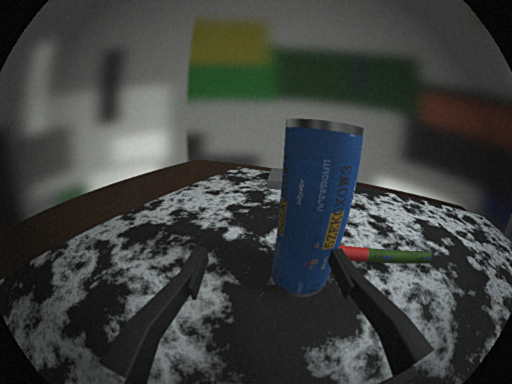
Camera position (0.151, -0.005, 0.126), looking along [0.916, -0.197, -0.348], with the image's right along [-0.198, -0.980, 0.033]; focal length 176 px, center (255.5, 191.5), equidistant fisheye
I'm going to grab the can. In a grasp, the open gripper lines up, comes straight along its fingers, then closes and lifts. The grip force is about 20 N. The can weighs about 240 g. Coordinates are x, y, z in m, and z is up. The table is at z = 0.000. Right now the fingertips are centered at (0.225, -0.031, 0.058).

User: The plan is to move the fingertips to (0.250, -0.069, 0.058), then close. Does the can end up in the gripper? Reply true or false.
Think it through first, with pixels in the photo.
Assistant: Open fingertips: (262, 227) and (350, 226)
Their height above the table: 0.058 m
Way in: clear.
The fingers overlap it by 0.022 m from their tips.
Width at the pads: 0.051 m
Once gripped, the pads press on it about 10° from head-on.
Weight: about 240 g
Center of mass: (313, 214)
The pads can hold that.
Answer: true
